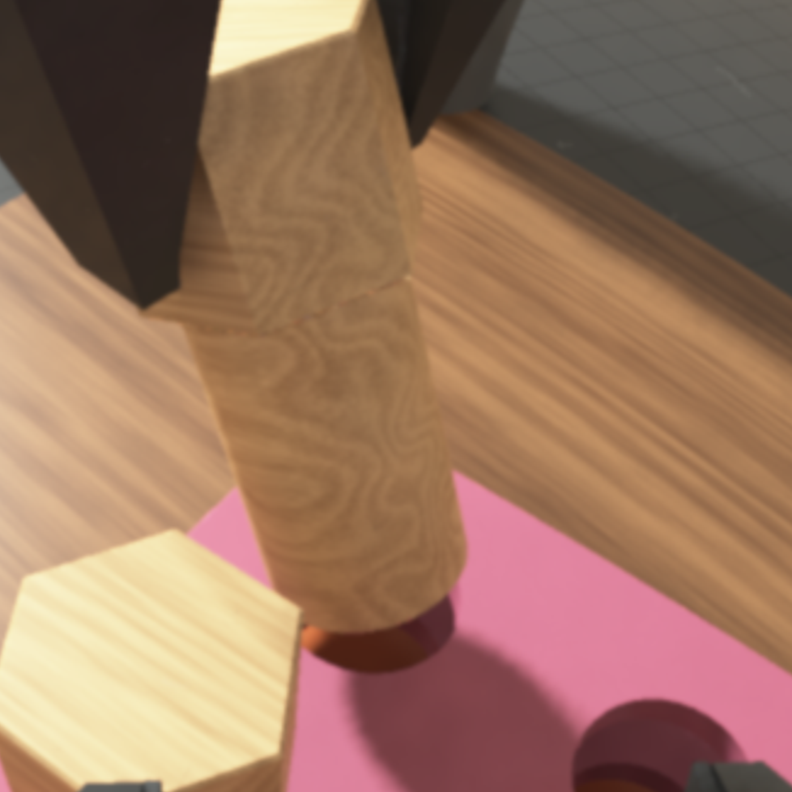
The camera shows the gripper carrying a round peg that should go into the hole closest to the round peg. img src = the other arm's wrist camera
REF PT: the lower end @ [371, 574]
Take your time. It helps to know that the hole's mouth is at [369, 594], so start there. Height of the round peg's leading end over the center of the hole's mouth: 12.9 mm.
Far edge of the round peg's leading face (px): [384, 520]
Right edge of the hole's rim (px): [461, 607]
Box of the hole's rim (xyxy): [276, 521, 460, 673]
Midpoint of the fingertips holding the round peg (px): [259, 204]
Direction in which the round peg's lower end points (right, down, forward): [0.25, 0.71, 0.66]
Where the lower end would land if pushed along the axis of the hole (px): [364, 626]
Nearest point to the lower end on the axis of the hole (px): [376, 540]

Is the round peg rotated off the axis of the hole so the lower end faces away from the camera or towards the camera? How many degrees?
12° towards

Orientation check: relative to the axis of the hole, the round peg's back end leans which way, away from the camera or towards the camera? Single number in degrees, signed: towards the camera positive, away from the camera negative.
-12

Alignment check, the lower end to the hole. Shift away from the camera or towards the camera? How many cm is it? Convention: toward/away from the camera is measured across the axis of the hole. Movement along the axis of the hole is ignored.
0.57 cm away

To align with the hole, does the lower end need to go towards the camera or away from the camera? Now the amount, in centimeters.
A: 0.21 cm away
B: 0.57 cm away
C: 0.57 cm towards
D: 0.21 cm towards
B

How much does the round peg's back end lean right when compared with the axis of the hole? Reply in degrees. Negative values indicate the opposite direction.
-18

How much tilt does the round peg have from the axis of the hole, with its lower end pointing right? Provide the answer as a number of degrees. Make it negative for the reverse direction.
18
